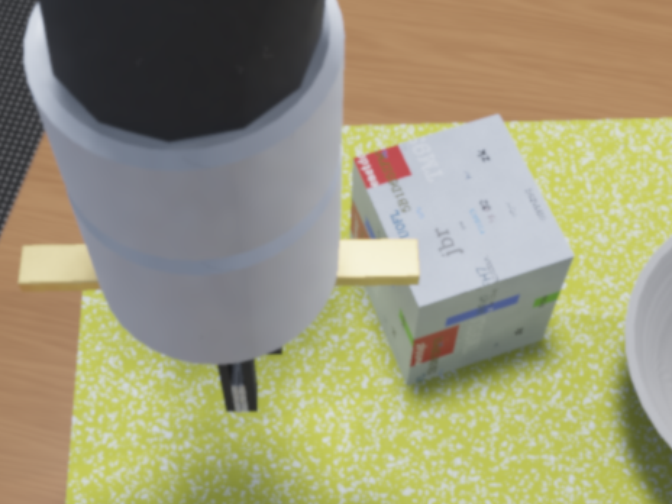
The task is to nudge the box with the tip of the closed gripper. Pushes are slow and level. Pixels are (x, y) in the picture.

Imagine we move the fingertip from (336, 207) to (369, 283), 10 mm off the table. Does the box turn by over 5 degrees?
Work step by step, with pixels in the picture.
In the picture, it goes mostly down.
The center of mass is at (451, 252). Projected to the push's height, it's at (445, 283).
The push's line passes left of the center of mass.
Pushing down, left of the center of mass, turns it counterclockwise.
Answer: Yes.
